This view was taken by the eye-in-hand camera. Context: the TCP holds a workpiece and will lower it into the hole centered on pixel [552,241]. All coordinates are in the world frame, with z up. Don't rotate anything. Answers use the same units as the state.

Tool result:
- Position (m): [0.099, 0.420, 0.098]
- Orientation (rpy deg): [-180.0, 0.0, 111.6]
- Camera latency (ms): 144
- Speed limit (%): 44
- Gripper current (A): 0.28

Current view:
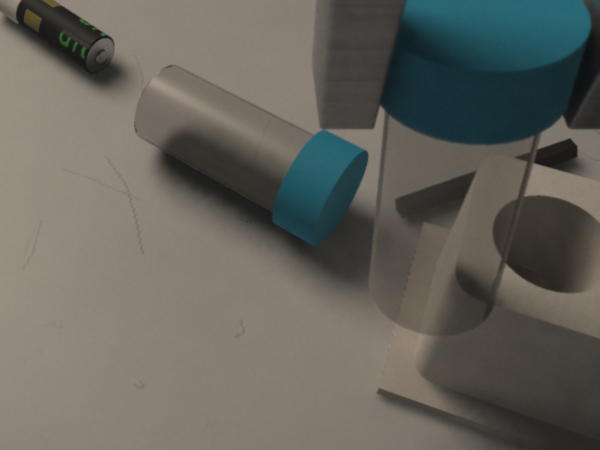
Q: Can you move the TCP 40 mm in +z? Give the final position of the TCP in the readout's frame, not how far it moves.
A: [0.099, 0.420, 0.138]
